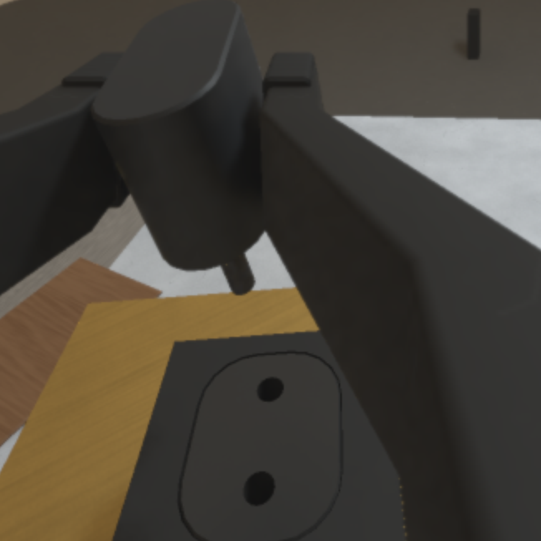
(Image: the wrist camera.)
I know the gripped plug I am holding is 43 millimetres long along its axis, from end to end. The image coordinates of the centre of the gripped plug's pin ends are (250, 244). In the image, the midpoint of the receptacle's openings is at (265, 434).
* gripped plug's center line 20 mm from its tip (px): (217, 161)
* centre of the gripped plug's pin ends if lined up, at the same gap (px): (236, 288)
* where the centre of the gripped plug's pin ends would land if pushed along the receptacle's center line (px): (274, 382)
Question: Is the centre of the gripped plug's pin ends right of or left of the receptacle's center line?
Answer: right
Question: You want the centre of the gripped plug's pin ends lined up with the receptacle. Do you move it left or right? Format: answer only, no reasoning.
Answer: left
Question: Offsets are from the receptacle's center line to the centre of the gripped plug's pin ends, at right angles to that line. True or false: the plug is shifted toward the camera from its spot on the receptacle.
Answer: False
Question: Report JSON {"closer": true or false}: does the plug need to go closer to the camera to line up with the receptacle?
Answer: {"closer": true}
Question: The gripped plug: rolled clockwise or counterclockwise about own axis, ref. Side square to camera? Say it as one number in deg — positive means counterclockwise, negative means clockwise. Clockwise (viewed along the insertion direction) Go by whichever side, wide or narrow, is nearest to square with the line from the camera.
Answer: -22
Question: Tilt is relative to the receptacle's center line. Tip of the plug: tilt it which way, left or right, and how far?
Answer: 8° to the left
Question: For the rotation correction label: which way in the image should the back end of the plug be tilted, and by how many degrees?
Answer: Right, 8°
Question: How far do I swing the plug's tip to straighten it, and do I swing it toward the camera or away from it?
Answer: 5°, toward the camera
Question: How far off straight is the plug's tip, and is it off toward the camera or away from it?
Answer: 5°, away from the camera
